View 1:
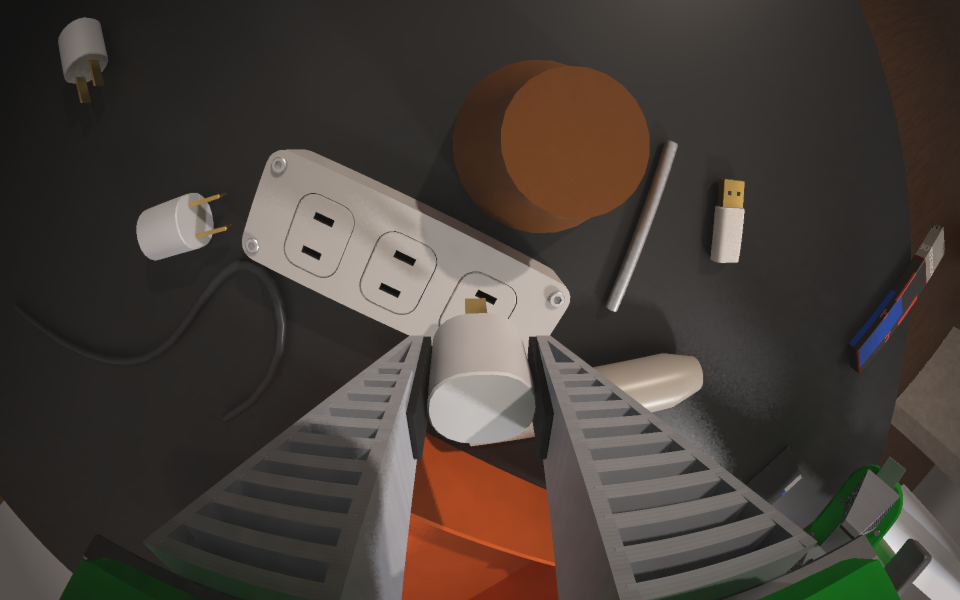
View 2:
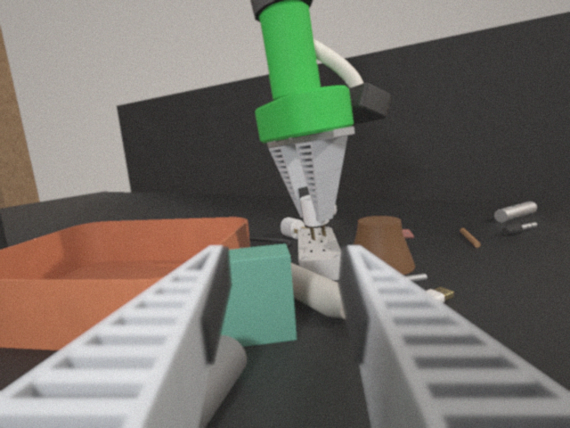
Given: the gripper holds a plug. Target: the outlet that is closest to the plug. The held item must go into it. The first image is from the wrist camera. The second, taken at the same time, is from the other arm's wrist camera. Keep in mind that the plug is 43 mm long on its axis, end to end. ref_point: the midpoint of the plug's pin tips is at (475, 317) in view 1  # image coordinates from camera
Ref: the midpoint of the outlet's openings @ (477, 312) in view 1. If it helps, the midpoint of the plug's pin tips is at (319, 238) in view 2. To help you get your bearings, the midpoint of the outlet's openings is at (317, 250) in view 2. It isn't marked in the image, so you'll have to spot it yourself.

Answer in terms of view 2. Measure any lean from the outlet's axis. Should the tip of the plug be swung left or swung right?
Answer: It should be swung left.
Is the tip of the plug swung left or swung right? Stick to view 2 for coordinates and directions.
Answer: It's swung right.
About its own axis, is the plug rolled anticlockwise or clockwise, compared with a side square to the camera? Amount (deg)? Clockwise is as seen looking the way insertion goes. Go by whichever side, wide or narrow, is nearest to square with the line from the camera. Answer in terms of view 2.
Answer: Can't tell exactly from this view: somewhere between 22° anticlockwise and 55° anticlockwise. I'd look again from closer, or from another side.
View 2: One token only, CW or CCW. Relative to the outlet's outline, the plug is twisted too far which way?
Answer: CCW
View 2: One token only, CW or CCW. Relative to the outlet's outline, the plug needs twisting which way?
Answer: CW
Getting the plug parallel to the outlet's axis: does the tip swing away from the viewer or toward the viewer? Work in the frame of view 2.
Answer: toward
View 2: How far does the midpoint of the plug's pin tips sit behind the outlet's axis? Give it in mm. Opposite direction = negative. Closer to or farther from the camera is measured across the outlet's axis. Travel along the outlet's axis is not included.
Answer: 2.7
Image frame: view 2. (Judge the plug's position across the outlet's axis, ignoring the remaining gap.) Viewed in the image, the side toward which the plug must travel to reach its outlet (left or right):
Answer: Left
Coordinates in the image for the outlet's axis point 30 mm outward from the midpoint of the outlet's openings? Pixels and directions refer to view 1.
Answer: (481, 354)
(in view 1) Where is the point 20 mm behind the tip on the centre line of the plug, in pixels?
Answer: (477, 354)
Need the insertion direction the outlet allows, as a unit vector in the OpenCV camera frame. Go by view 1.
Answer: [-0.04, -0.36, 0.93]
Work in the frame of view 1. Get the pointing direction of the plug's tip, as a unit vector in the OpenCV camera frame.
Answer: [-0.05, -0.46, 0.89]
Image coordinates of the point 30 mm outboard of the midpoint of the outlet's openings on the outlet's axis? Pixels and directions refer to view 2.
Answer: (315, 221)
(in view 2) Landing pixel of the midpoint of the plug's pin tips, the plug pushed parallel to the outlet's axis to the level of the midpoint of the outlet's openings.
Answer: (319, 249)
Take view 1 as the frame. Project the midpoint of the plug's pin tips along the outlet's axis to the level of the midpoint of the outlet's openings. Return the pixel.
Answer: (473, 303)
